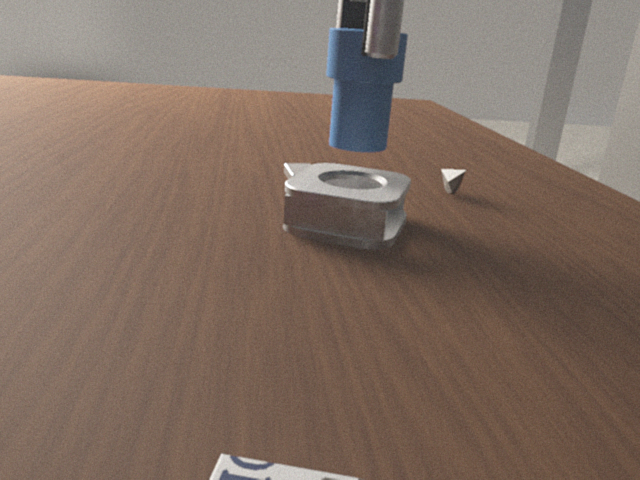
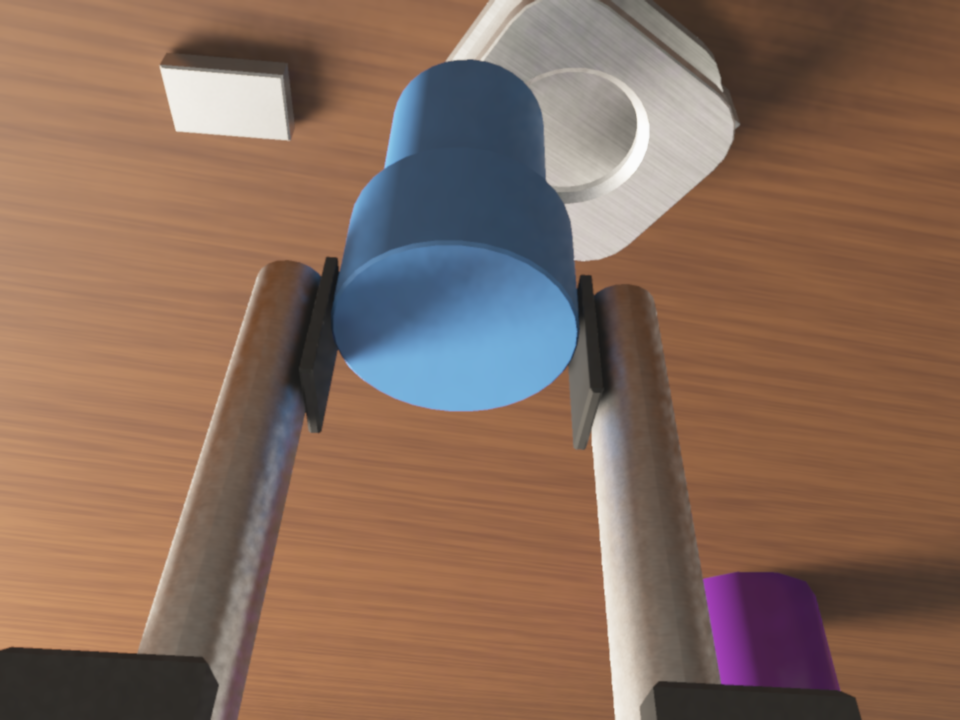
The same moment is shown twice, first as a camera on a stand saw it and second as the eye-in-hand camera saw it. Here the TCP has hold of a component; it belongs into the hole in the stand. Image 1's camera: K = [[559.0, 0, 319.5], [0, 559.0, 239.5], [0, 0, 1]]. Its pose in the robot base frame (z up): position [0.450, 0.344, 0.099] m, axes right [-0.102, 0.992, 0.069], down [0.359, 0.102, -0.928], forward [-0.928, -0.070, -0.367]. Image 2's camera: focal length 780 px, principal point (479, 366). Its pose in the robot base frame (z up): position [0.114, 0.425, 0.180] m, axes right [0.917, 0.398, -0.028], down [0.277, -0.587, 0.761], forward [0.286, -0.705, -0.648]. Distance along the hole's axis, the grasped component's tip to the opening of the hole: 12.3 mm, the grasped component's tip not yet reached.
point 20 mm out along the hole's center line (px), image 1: (356, 140)
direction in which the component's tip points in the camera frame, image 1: [-0.07, 0.93, 0.37]
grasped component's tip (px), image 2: (468, 130)
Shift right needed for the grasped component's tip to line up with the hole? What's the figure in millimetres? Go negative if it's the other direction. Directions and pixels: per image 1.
-1
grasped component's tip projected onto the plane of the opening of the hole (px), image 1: (355, 167)
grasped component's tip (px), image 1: (357, 145)
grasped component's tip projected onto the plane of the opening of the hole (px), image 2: (470, 98)
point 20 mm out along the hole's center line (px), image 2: (573, 194)
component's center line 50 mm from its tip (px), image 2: (457, 297)
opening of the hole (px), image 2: (569, 140)
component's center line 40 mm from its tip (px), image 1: (365, 69)
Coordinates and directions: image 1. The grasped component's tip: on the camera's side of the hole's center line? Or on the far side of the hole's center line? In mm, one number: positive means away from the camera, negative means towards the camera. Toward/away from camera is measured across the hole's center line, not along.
25
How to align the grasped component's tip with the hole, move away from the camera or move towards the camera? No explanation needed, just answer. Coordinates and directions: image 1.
towards
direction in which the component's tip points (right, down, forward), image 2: [0.03, -0.76, 0.65]
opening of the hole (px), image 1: (352, 179)
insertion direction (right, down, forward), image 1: [-0.07, 0.93, 0.37]
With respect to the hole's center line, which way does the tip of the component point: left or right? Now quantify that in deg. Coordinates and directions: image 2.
0°
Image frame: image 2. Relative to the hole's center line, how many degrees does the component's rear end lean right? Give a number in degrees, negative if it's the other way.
0
